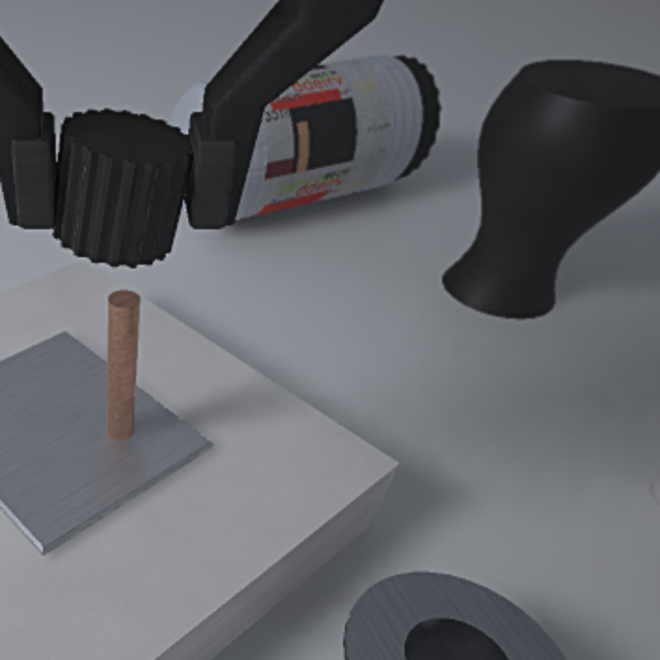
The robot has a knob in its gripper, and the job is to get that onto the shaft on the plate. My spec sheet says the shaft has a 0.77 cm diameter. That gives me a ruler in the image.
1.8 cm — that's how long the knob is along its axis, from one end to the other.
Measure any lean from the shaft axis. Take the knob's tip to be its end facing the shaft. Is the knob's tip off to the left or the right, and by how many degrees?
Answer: The left, 8°
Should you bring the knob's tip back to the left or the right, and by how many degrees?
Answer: The right, 8°
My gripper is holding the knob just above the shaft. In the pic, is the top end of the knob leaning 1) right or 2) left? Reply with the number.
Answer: 1
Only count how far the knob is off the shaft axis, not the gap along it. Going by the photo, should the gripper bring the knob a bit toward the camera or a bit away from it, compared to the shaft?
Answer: A bit away from the camera, 23.2 mm.
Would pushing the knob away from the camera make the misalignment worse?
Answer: No
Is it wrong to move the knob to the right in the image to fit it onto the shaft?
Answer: No
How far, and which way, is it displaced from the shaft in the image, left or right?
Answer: 2.8 mm left
